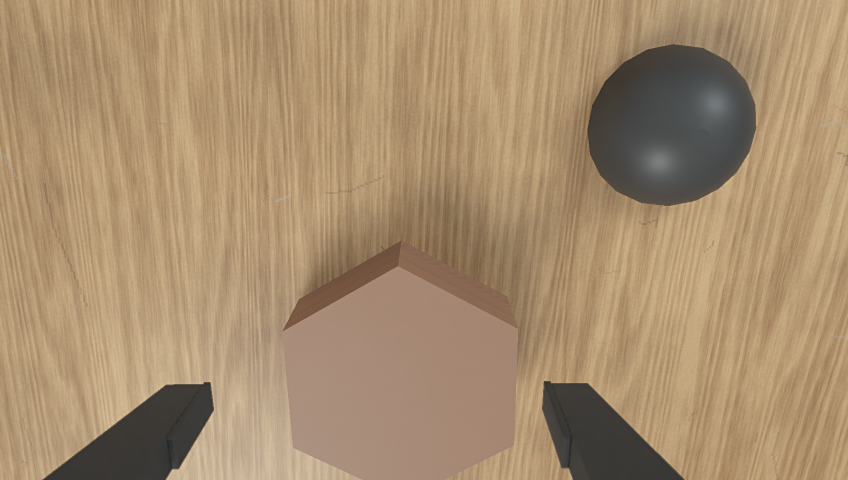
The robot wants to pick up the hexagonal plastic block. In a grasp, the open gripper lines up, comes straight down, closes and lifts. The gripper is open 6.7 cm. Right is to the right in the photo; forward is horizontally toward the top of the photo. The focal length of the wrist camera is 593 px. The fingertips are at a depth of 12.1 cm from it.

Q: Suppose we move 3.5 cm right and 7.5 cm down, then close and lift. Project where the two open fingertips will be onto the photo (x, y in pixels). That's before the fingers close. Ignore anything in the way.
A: [399, 268] and [607, 267]

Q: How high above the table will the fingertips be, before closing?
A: 1.9 cm

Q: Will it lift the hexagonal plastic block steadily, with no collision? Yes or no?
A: No
